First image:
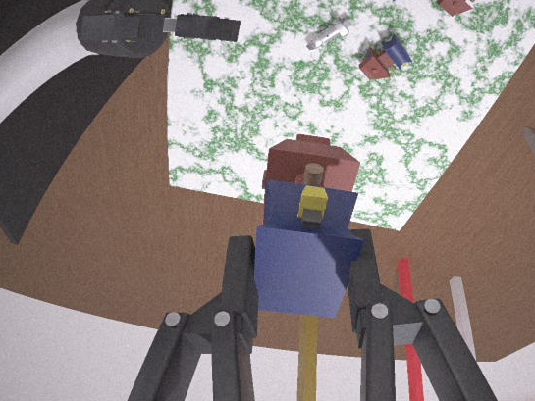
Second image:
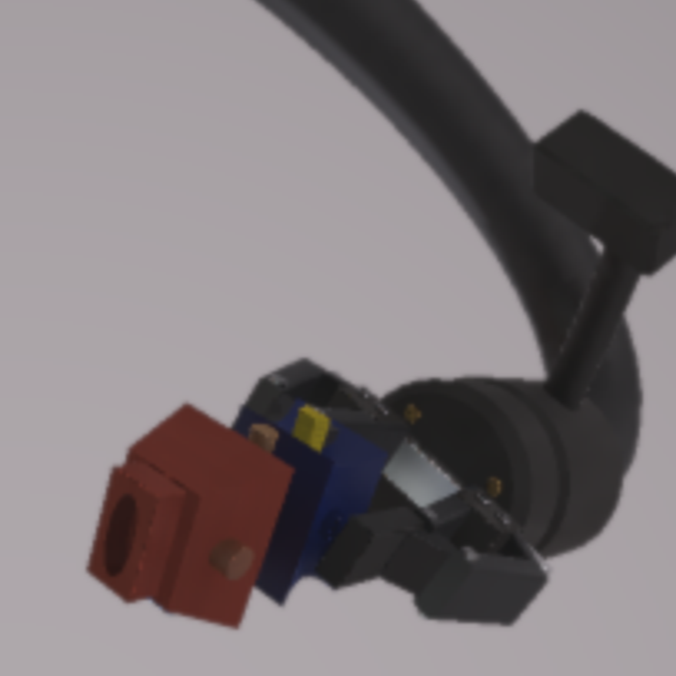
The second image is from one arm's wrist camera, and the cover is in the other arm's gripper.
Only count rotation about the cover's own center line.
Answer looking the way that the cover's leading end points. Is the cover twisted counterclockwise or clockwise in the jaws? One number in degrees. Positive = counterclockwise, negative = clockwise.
-12
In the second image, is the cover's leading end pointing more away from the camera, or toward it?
toward
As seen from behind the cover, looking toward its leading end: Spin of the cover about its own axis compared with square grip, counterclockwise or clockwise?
clockwise
